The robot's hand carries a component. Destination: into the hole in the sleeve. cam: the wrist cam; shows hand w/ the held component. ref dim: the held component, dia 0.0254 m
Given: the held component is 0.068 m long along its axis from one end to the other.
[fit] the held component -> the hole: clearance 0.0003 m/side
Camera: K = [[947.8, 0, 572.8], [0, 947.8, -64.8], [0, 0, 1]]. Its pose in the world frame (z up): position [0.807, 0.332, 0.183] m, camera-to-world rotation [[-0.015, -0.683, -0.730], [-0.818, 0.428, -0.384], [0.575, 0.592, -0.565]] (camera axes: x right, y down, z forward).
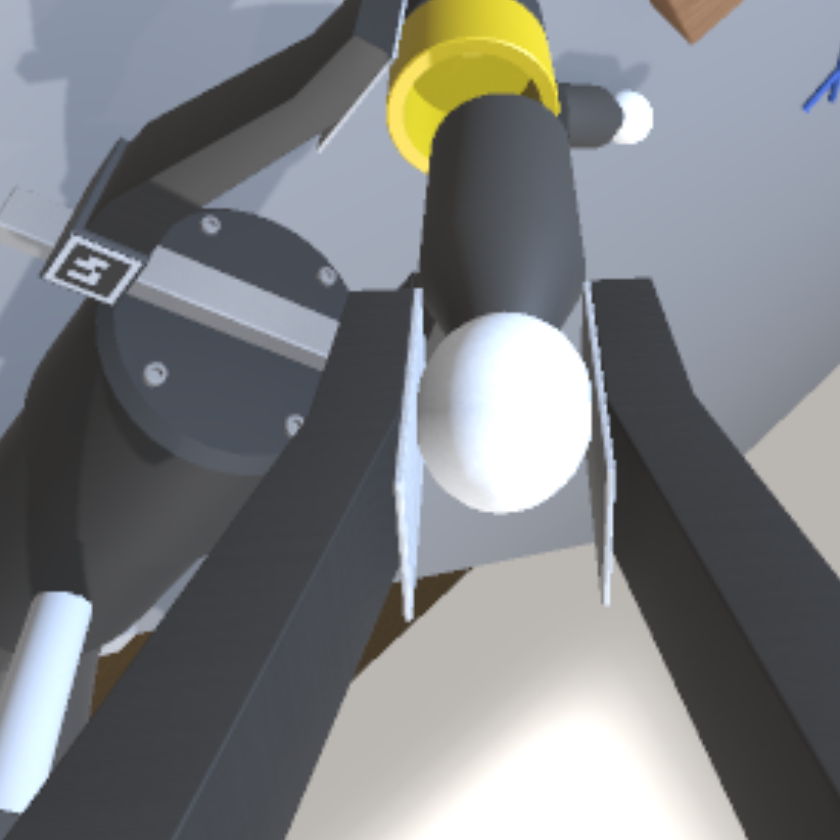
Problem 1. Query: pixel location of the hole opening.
[473, 113]

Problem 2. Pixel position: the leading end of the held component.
[500, 151]

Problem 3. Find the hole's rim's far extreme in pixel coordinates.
[477, 170]

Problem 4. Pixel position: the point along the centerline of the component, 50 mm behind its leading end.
[503, 365]

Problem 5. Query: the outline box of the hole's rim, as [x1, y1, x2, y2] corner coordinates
[403, 53, 542, 171]

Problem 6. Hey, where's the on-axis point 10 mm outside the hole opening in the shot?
[474, 145]

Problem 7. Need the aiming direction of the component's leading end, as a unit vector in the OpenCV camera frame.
[-0.08, -0.36, 0.93]

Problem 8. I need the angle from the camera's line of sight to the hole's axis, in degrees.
34°

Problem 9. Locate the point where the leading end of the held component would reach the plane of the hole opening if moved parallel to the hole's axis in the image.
[498, 130]

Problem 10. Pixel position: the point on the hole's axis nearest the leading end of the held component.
[474, 135]

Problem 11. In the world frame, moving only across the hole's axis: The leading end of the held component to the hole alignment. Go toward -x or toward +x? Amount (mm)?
+x, 4.0 mm

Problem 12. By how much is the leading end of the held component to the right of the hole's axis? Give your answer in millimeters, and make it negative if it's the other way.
4.5

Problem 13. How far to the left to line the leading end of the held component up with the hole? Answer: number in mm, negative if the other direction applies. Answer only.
4.5

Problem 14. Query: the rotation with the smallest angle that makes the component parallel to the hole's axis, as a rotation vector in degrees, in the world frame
[2, -2, 0]

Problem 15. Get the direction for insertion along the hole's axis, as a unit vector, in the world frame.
[-0.40, -0.42, -0.82]

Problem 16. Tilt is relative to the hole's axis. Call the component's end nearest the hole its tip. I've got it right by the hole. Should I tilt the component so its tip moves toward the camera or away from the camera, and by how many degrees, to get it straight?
Tip toward the camera, 2°

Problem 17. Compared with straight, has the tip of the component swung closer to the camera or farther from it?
farther

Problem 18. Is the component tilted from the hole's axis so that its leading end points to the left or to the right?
right

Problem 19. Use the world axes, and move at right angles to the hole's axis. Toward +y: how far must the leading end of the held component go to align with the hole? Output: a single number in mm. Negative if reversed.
3.0

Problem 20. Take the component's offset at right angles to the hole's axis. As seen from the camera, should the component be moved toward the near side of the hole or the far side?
near
